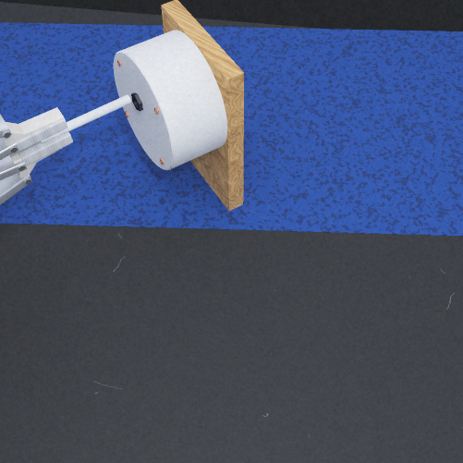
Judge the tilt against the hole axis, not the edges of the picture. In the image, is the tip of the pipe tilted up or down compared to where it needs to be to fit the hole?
up
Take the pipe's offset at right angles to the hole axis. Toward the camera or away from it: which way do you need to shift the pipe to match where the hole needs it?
Away
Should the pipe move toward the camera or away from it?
away
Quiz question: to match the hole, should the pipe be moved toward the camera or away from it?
Away from it
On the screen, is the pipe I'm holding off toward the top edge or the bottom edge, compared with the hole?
top
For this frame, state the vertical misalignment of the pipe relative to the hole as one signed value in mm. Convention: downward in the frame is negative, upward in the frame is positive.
+4.2 mm
